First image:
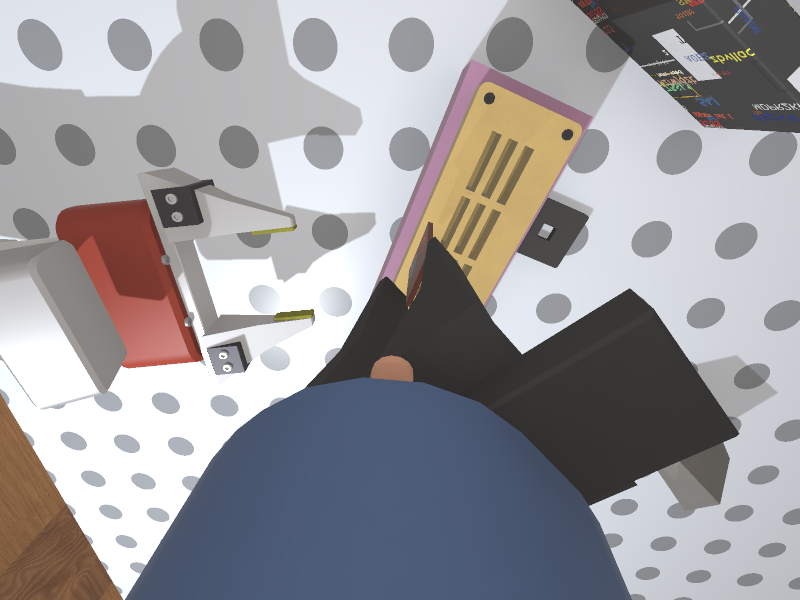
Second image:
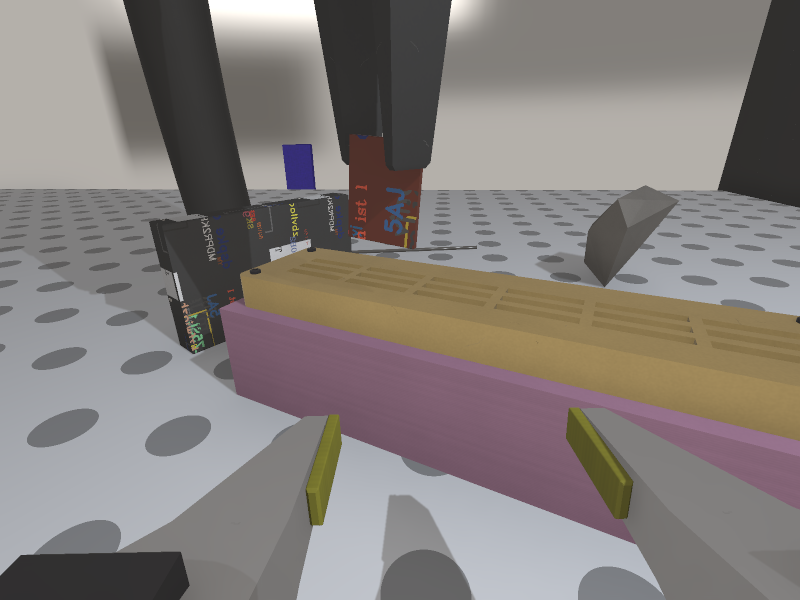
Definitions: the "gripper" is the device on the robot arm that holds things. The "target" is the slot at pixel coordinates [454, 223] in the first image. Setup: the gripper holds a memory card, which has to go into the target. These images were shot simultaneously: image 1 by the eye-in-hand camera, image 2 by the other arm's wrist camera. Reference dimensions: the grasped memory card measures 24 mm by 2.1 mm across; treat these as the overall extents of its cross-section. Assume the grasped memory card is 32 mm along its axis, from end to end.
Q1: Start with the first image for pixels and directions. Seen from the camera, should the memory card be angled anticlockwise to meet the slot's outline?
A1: No
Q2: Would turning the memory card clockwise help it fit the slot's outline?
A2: Yes.
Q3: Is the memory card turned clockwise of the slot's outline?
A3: No.
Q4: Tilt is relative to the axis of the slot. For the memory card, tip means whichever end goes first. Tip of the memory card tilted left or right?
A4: Right
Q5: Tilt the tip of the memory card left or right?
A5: Left
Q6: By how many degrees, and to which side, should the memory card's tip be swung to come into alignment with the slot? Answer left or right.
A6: 2 degrees, left
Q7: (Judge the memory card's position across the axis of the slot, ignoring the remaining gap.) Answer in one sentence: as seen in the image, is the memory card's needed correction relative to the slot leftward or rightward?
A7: Its needed correction is rightward.
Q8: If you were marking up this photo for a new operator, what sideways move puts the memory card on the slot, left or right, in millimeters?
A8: Right, 16.5 mm
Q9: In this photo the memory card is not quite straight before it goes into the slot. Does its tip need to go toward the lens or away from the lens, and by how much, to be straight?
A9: Away from the lens, 4°
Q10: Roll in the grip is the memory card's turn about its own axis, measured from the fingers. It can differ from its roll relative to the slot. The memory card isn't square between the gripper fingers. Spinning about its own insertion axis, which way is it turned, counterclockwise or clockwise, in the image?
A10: counterclockwise
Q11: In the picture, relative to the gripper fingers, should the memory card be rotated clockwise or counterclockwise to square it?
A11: It should be rotated clockwise.
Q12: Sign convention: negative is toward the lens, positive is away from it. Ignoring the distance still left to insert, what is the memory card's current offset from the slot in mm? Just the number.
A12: 2.4
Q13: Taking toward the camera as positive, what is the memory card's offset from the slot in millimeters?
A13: -2.4 mm
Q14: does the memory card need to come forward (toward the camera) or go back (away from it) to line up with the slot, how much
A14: forward, 2.4 mm
